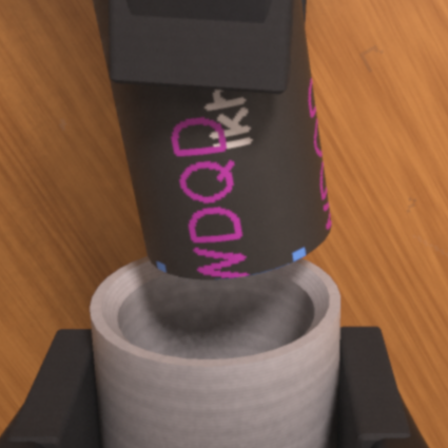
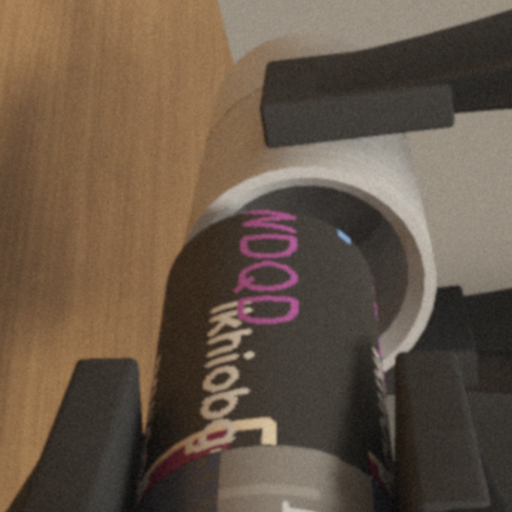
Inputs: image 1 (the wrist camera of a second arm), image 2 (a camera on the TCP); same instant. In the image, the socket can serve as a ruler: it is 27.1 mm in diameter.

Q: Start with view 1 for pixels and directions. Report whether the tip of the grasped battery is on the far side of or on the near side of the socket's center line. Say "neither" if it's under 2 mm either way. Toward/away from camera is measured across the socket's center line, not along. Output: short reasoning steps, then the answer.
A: View 1: tip at (239, 236), socket at (216, 296)
View 2: tip at (270, 294), socket at (307, 285)
Let g be the gap along the axis, d the offset away from view 1's camera, and s the offset to the right in view 1
s ≈ 3.4 mm
In view 1 it looks 8.1 mm out along the axis: 0.88 g + 0.48 d - 0.01 s = 8.1
In view 2 it looks -4.6 mm across the axis (right is positive): -0.99 d - 0.17 s = -4.6
Solving: g = 7.0 mm, d = 4.1 mm
Final answer: far side

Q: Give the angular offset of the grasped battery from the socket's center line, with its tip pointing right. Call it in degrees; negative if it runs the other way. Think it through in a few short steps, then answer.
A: Tip at (239, 236)
20 mm back along its center line: (215, 99)
If it were straight, that would be at (237, 98)
The difference has a component of 21.5 px left
At about 7.57 px/mm, that's 21.5 / 7.57 = 2.8 mm
Its tail end leans asin(2.8 / 20) = 8° that way, so its tip points right
Final answer: 8

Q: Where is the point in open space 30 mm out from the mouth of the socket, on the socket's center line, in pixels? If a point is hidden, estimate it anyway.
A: (210, 83)

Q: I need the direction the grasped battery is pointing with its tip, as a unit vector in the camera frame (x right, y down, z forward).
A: [0.15, 0.94, 0.31]

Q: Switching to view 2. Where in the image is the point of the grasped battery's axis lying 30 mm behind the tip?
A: (267, 477)

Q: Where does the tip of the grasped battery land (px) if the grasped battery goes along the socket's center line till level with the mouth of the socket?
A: (272, 267)

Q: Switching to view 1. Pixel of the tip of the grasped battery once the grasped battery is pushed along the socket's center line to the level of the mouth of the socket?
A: (240, 281)

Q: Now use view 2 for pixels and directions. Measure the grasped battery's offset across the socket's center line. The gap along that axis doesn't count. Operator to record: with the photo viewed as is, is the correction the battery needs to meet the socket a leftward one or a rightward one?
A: Rightward

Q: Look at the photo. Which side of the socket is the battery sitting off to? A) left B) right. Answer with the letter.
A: A
